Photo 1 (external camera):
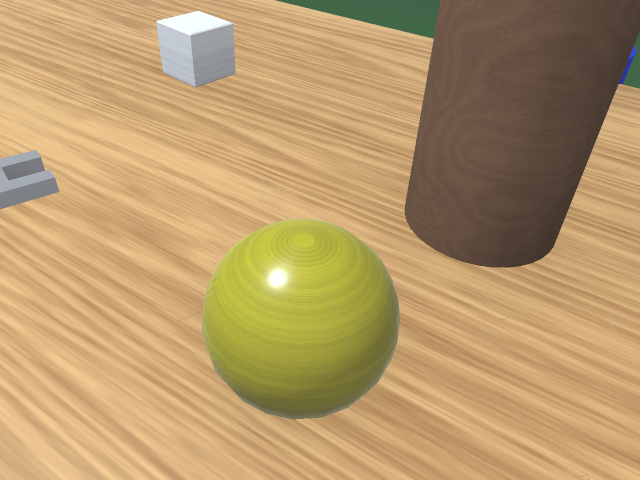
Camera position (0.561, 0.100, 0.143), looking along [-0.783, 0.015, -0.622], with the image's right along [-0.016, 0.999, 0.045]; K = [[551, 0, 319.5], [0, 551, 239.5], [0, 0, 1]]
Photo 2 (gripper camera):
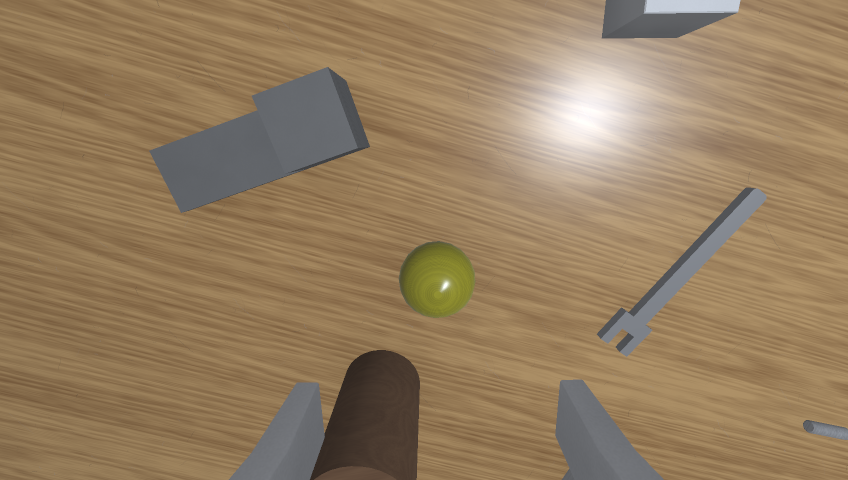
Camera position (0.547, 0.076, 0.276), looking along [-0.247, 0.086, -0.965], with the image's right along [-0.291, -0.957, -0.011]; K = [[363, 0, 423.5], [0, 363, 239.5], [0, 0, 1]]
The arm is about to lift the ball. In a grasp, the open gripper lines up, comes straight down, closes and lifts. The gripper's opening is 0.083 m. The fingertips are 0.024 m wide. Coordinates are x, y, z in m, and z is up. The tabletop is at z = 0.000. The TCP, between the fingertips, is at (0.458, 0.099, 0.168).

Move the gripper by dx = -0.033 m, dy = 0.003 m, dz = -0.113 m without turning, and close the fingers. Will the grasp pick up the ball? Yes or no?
No
